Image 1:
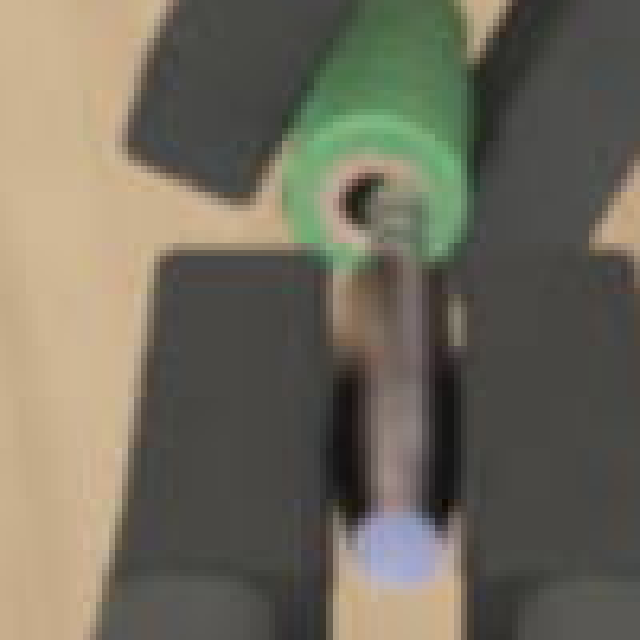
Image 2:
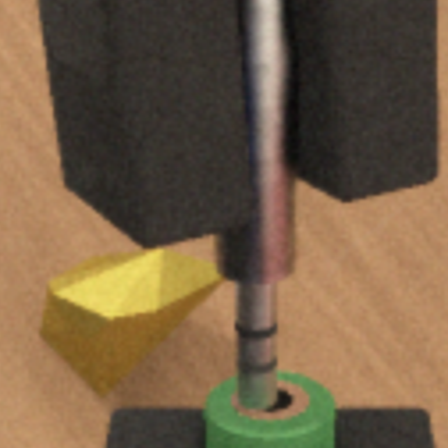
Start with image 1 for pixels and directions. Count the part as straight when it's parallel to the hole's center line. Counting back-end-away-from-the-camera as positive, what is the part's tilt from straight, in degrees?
-4 degrees

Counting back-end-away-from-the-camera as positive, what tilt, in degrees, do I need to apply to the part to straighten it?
4 degrees

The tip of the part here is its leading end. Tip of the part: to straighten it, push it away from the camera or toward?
Toward

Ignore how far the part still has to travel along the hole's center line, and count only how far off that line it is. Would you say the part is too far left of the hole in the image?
No

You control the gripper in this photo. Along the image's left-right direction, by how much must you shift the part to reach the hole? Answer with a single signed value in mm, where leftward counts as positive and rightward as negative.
+1.4 mm

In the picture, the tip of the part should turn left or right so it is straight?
right

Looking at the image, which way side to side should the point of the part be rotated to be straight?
Right

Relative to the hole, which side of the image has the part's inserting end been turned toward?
Left
